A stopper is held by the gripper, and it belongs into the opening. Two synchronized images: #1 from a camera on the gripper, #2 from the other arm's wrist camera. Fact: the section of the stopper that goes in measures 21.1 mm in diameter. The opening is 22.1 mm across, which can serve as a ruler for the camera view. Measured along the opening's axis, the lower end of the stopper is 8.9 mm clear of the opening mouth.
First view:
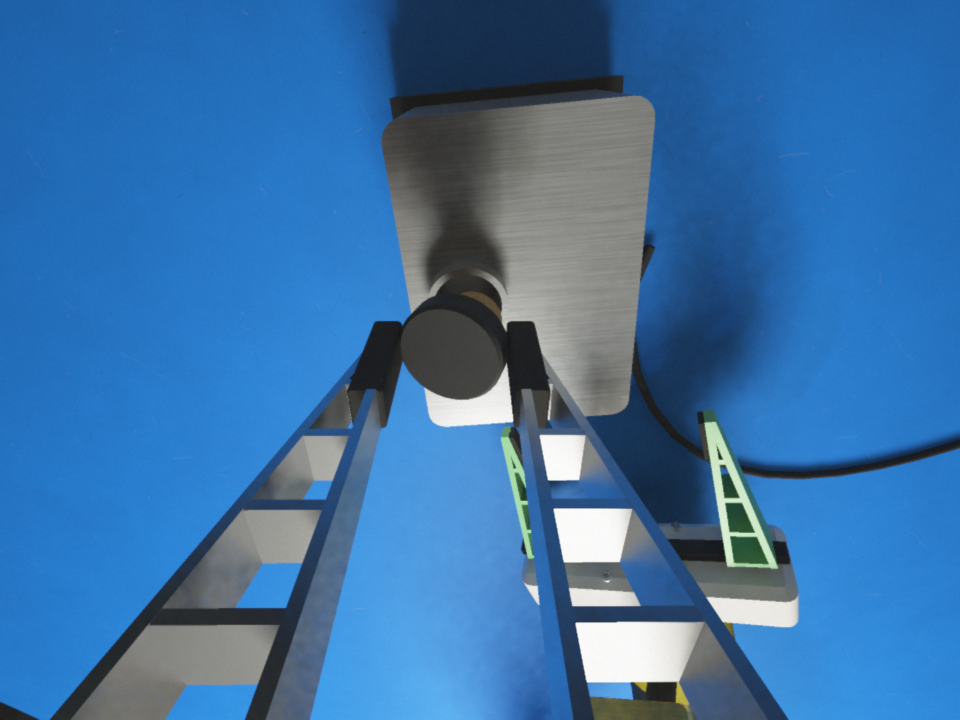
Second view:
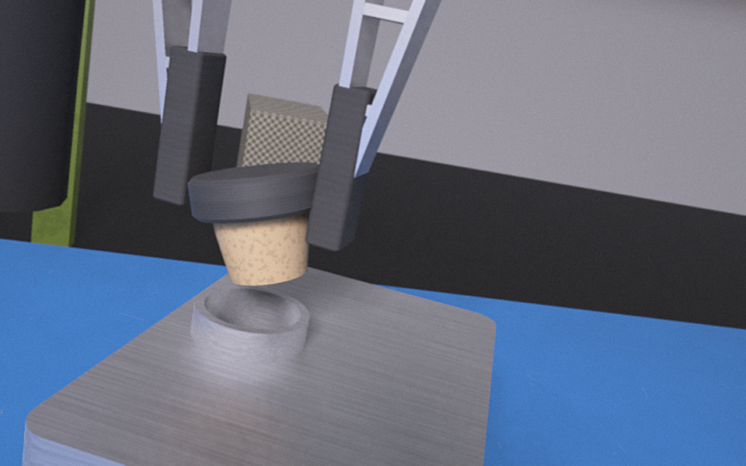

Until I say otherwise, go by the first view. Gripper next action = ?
Tilt the stopper's rear end 17.3° to the right, pivoting on its leading end. Move the stopper 2 mm to the left and 1 mm away from the viewer. Then slide it straight in.
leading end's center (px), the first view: (474, 317)
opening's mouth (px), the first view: (467, 307)
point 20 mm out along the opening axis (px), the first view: (466, 336)
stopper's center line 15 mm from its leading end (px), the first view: (458, 341)
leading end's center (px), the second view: (269, 274)
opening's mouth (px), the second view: (253, 307)
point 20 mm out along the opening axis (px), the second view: (267, 225)
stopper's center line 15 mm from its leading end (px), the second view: (260, 209)
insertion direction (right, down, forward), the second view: [-0.20, 0.94, 0.27]
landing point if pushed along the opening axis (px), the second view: (263, 309)
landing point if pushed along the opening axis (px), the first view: (474, 305)
